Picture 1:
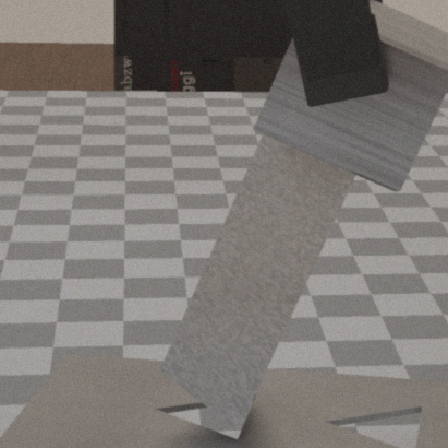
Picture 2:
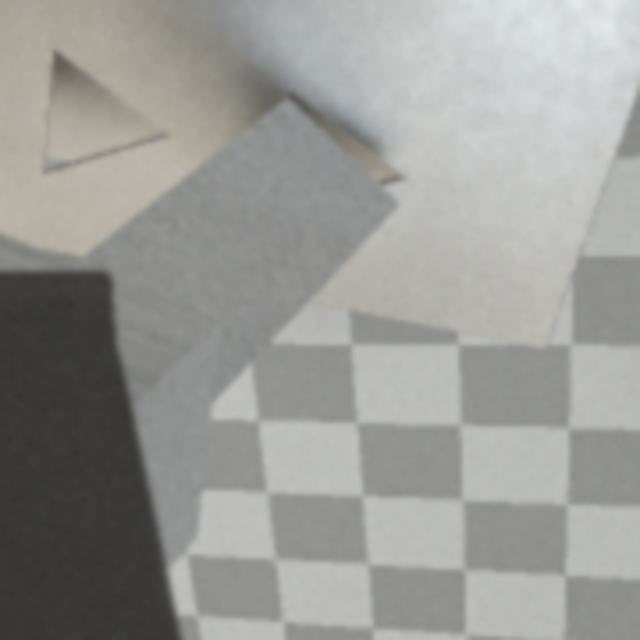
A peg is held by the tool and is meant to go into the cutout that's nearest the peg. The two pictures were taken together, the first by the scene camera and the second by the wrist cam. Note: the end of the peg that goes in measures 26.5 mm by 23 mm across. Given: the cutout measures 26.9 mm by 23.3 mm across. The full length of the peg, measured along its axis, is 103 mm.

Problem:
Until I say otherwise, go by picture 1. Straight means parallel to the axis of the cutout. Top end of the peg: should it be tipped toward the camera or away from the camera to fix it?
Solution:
away

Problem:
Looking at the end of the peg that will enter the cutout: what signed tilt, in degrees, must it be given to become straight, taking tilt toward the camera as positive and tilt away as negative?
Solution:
5.5°

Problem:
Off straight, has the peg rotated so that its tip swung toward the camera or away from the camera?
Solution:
Away from the camera

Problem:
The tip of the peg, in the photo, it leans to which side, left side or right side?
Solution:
left

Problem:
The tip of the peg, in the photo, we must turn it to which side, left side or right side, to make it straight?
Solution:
right

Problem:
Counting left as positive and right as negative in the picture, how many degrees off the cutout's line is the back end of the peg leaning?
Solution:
-21.0°

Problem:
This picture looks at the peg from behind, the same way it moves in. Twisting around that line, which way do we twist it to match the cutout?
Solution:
Clockwise.

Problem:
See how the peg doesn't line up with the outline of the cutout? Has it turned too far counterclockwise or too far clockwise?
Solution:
counterclockwise
